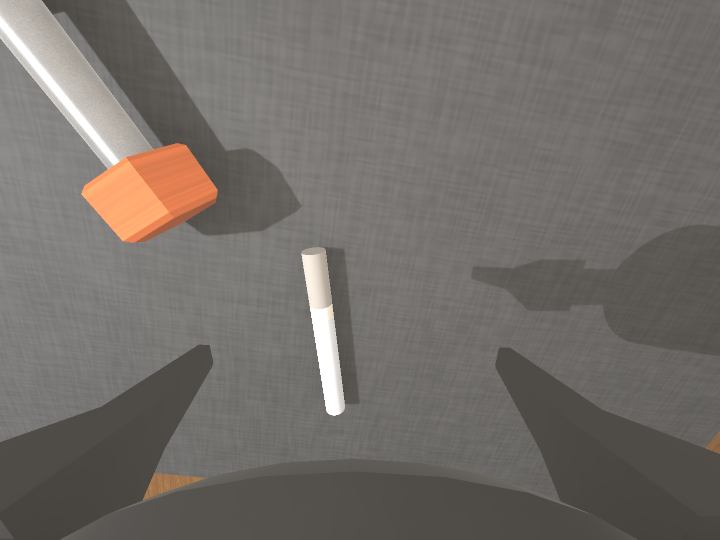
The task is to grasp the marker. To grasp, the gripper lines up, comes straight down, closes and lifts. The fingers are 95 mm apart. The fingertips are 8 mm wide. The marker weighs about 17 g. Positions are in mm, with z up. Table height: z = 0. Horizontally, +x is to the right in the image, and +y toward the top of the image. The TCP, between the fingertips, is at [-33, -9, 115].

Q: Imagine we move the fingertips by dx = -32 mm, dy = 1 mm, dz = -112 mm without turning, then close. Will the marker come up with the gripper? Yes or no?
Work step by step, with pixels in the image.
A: Open fingertips: [239, 247] and [378, 249]
Their height above the table: 3 mm
Way in: clear.
The fingers overlap it by 13 mm from their tips.
Width at the pads: 16 mm
Once gripped, the pads press on it head-on.
Weight: about 17 g
Center of mass: [325, 338], 69 mm horizontally from the middle of where it's gripped
The pads can hold that.
Answer: Yes

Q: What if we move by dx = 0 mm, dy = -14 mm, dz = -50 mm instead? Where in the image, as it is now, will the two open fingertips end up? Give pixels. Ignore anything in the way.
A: [262, 312] and [449, 314]

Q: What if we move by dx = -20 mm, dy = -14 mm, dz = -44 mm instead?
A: [216, 319] and [411, 321]
